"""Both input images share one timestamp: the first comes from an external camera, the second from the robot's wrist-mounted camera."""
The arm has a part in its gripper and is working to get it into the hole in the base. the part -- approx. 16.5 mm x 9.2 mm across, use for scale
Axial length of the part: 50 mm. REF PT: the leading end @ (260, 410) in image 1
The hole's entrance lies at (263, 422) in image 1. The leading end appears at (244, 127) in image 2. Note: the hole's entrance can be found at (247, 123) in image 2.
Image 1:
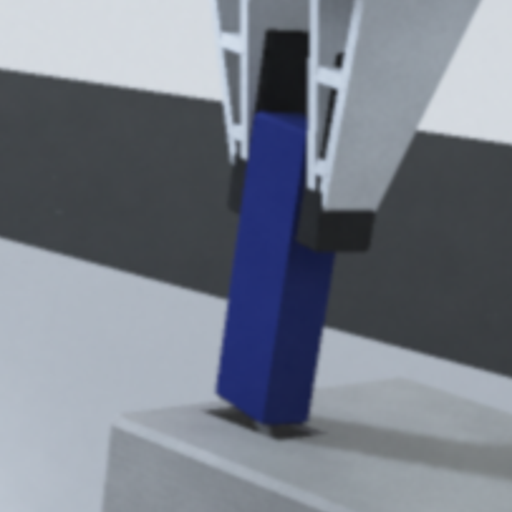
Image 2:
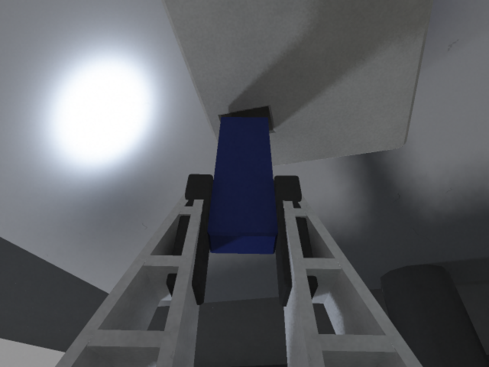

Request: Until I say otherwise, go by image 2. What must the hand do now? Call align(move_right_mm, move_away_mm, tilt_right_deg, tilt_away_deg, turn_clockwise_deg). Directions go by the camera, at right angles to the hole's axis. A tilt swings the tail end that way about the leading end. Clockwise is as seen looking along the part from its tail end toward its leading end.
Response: align(1.0, -0.3, -3, 0, -14)
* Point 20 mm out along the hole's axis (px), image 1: (278, 308)
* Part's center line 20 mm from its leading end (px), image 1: (277, 297)
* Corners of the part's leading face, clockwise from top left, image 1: (219, 397), (258, 395), (302, 423), (262, 425)
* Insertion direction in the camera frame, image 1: [-0.10, 0.94, 0.34]
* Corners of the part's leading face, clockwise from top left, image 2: (223, 117), (265, 118), (264, 136), (223, 135)
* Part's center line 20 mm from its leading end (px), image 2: (243, 163)
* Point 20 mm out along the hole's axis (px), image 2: (244, 158)
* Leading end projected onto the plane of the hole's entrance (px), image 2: (244, 124)
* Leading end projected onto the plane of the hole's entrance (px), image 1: (259, 420)

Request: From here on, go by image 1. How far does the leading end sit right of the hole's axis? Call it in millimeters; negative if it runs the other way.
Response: -1

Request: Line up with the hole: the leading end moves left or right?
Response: Right
